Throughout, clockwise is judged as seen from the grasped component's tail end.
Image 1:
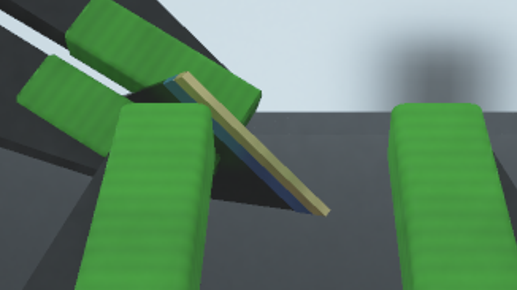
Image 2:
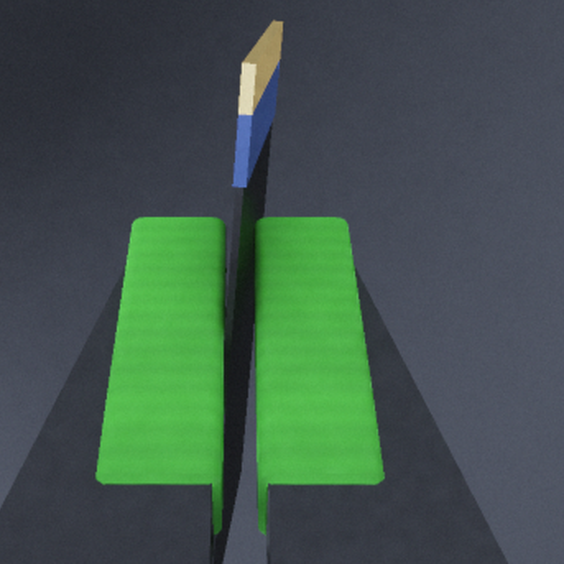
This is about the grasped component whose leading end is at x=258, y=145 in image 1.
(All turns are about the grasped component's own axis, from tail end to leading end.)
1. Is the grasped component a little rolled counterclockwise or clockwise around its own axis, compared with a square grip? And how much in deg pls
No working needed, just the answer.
counterclockwise, 7°
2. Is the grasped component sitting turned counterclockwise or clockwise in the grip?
counterclockwise
